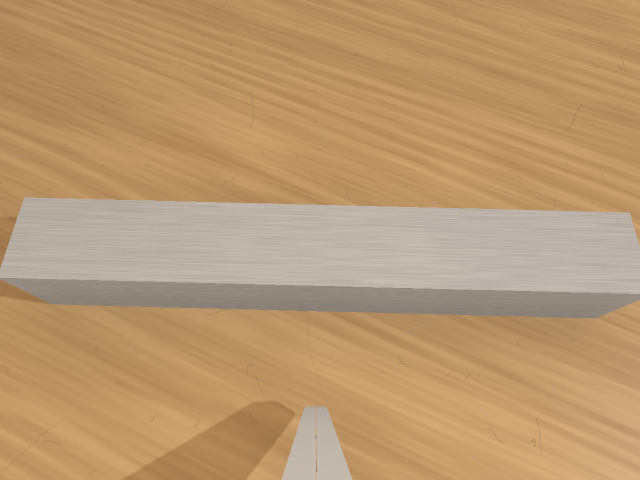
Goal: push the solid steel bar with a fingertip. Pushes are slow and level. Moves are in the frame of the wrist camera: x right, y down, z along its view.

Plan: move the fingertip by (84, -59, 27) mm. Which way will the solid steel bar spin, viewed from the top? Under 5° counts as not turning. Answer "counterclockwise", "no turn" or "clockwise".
counterclockwise

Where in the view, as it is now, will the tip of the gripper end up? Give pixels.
(532, 231)

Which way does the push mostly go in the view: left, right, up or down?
right

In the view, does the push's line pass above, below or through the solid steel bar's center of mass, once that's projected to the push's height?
Below it

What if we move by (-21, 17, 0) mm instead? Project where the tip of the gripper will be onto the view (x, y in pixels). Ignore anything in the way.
(251, 463)

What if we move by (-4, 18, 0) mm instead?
(302, 467)

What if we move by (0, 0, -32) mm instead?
(314, 460)
